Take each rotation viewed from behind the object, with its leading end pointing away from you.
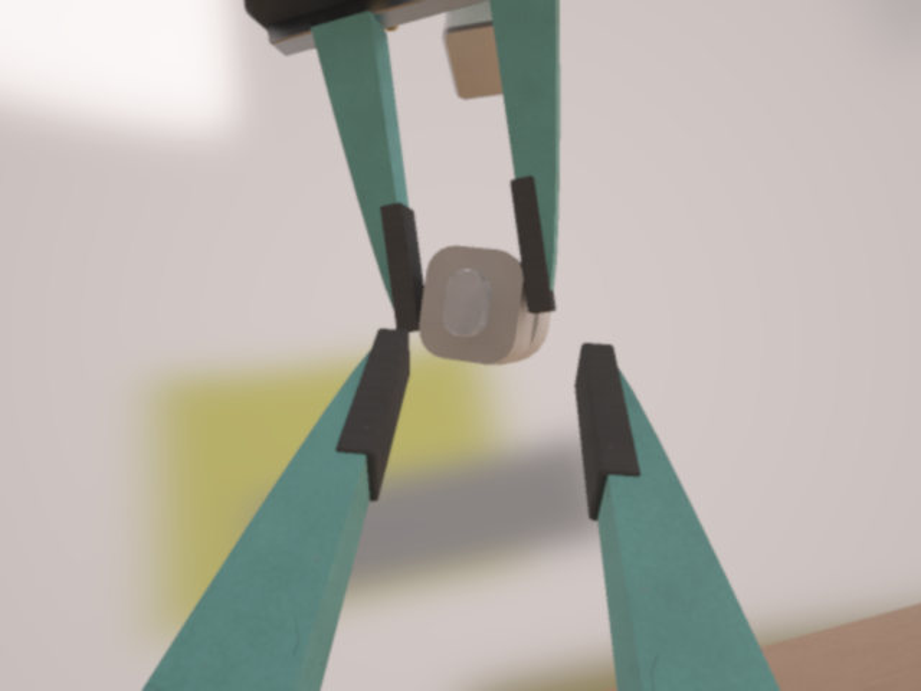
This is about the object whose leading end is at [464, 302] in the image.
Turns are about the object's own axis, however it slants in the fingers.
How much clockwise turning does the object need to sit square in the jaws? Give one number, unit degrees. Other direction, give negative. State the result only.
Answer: 15
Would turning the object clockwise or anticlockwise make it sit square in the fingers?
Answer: Clockwise
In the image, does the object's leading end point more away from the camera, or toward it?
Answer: Toward
